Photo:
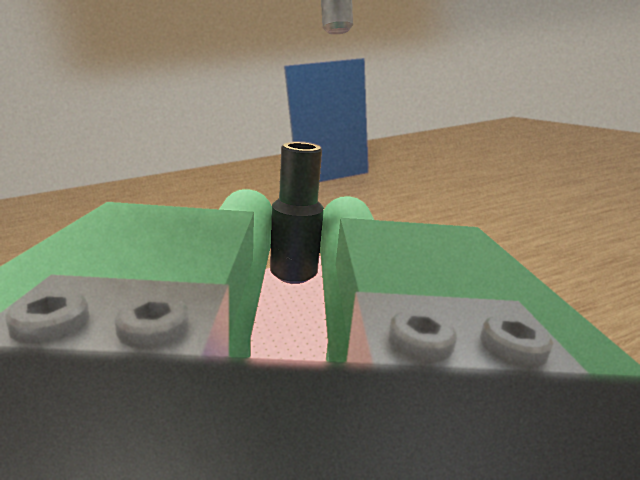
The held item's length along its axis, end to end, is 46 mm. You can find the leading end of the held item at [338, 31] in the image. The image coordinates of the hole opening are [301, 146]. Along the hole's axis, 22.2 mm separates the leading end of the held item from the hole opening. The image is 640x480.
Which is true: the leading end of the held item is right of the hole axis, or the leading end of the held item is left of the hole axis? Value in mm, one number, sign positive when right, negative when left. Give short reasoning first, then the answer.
Tip at [338, 31], hole at [301, 146]
Gap along the axis ≈ 22.2 mm
Pushed straight in, it lands at [326, 154]
Its miss has a component of 25.6 px right
Scale that way ≈ 4.8 px/mm
Offset = 25.6 / 4.8 = 5.3 mm
Final answer: +5.3

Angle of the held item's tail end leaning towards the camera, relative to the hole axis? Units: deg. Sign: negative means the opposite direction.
-13

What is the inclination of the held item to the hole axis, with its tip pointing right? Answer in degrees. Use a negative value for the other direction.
+9

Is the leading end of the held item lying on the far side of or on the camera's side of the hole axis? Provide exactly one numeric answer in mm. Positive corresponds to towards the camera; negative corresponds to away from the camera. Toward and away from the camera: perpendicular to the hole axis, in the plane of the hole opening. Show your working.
Tip at [338, 31], hole at [301, 146]
Gap along the axis ≈ 22.2 mm
Pushed straight in, it lands at [326, 154]
Its miss has a component of 6.4 px towards the camera
Scale that way ≈ 1.04 px/mm
Offset = 6.4 / 1.04 = 6.2 mm
Final answer: +6.2
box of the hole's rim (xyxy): [287, 143, 315, 149]
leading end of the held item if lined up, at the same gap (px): [309, 30]
